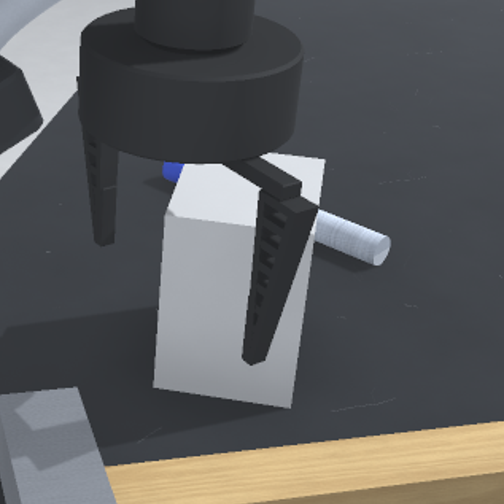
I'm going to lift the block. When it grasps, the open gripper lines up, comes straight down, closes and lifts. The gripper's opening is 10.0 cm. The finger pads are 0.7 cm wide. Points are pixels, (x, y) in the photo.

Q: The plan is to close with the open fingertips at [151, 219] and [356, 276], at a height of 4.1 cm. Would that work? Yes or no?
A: Yes
